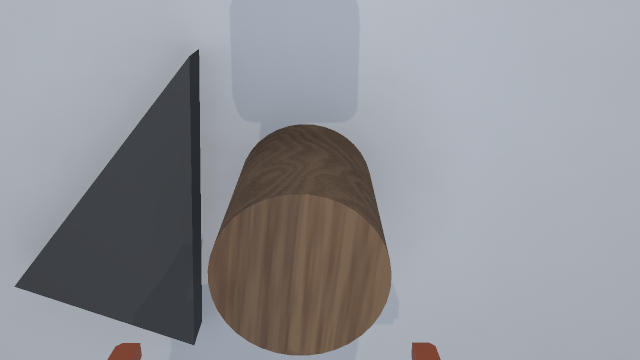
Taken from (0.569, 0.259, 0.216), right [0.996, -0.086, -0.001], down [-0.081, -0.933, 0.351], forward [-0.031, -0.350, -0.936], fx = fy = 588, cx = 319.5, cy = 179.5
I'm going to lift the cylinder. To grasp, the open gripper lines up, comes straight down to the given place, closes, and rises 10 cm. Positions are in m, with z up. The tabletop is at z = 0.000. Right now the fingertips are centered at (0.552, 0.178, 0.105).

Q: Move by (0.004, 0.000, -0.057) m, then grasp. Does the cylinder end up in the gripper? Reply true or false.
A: true
